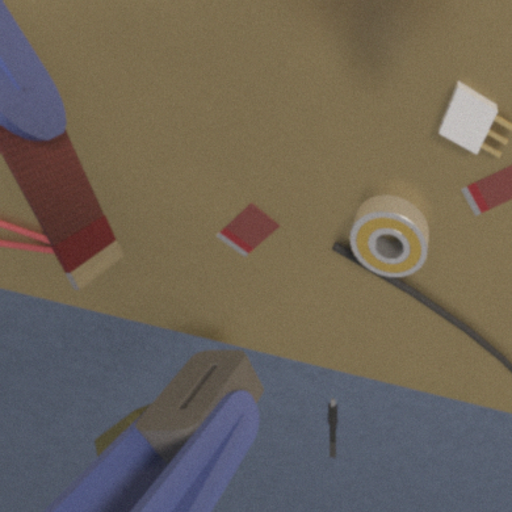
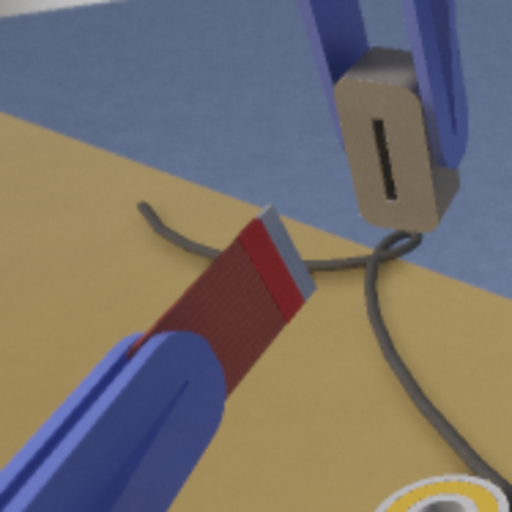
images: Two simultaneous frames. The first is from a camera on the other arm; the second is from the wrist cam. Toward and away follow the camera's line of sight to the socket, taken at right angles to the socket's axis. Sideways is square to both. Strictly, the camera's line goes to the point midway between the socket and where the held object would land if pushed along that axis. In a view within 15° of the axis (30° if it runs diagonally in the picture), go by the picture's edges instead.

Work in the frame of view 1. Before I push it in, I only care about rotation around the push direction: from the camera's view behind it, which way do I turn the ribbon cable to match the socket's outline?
Clockwise
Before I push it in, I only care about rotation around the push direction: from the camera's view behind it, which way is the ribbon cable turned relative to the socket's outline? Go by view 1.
Counterclockwise
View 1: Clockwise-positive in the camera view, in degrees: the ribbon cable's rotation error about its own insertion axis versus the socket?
-9°
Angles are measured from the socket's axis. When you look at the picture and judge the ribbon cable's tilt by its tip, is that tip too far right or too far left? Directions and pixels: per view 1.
The tip is too far left.
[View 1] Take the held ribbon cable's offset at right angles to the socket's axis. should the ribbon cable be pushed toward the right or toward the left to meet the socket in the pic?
toward the right
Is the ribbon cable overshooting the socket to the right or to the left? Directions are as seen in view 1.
left
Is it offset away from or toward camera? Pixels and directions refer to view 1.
Toward
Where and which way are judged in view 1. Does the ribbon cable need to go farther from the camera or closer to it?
Farther from the camera, by 4.7 mm.
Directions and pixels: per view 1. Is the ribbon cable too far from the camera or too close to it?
Too close to the camera, by 4.7 mm.
